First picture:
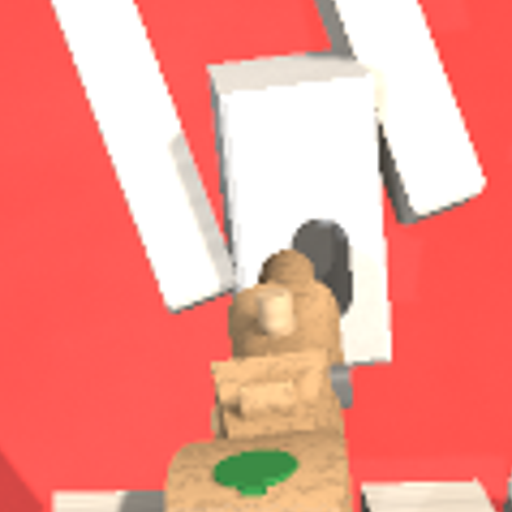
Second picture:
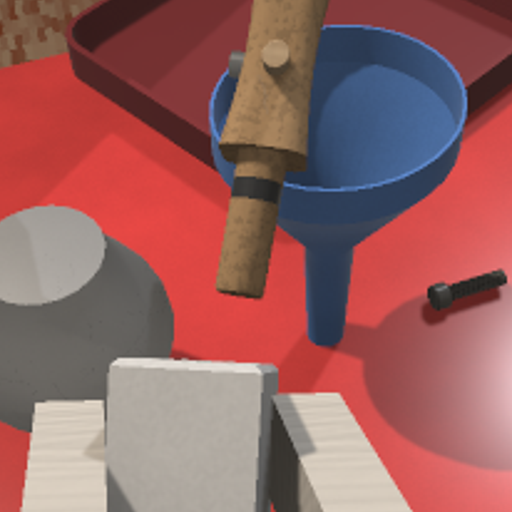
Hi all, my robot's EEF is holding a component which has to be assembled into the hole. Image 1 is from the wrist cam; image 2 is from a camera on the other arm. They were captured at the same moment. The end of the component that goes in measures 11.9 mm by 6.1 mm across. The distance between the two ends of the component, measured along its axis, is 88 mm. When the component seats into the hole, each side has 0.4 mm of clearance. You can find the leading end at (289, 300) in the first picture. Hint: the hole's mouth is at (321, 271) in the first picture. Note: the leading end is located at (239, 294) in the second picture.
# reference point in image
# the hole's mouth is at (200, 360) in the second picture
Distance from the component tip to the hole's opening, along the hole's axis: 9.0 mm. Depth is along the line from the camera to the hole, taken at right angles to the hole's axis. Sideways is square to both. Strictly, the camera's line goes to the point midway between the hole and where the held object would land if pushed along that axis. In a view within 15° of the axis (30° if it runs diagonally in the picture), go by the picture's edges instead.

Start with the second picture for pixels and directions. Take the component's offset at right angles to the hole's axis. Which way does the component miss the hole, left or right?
right
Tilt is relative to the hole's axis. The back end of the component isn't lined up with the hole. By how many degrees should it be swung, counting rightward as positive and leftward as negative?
-7°
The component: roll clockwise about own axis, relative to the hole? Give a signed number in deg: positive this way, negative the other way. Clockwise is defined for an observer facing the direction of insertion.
-2
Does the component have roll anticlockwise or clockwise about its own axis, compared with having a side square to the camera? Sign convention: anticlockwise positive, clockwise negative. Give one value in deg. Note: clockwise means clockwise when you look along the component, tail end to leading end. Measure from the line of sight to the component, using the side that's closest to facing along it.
-4
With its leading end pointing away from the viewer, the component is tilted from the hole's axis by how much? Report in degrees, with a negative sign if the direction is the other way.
0
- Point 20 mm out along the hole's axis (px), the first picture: (344, 322)
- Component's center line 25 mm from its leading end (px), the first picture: (285, 376)
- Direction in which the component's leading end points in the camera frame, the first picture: [0.12, -0.39, 0.91]
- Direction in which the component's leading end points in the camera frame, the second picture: [-0.17, 0.98, 0.06]
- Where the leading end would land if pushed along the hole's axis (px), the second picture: (235, 362)
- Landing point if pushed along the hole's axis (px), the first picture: (281, 278)
